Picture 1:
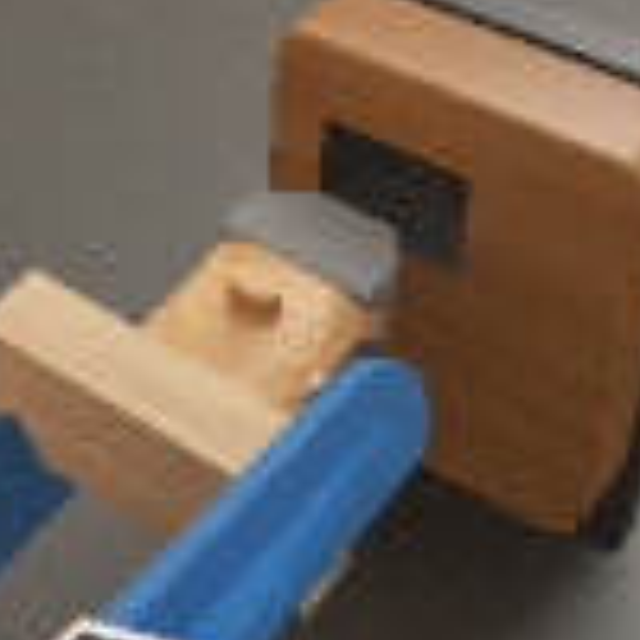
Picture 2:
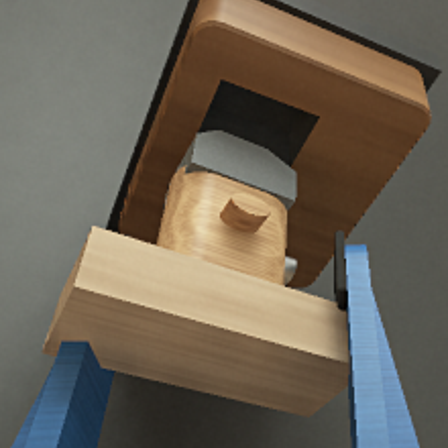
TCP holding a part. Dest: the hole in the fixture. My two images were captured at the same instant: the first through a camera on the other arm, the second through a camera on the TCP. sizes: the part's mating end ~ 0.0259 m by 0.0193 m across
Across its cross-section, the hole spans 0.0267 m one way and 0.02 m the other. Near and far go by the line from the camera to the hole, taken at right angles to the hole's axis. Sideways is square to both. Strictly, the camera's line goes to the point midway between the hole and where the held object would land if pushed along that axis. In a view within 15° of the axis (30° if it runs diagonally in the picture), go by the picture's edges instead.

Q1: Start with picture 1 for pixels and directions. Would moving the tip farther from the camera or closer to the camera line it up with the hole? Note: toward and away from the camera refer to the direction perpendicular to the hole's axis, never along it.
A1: closer
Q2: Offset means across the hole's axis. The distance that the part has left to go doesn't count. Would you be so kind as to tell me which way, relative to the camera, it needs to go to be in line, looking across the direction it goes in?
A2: Toward the camera
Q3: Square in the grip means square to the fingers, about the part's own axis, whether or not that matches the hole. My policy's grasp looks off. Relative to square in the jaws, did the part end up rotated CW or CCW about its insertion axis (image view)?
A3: CW
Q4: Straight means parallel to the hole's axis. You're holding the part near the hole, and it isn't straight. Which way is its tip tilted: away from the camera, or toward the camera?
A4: toward
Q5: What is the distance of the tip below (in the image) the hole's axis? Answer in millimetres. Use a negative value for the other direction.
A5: 0.2
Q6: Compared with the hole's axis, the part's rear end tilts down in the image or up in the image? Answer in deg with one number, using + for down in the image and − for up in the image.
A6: 2
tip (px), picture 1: (355, 232)
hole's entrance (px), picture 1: (390, 195)
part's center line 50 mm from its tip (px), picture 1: (174, 428)
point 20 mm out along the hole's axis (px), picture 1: (322, 262)
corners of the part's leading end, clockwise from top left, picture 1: (322, 193), (393, 228), (387, 270), (318, 235)
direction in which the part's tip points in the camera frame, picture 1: [0.62, -0.56, 0.55]
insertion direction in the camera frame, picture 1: [0.63, -0.51, 0.58]
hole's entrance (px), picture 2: (256, 127)
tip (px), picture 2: (235, 151)
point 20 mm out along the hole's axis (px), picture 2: (252, 179)
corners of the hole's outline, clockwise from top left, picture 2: (221, 79), (320, 116), (288, 170), (195, 138)
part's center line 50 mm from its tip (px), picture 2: (213, 318)
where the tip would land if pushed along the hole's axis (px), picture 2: (236, 140)
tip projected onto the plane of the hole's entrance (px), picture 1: (370, 216)
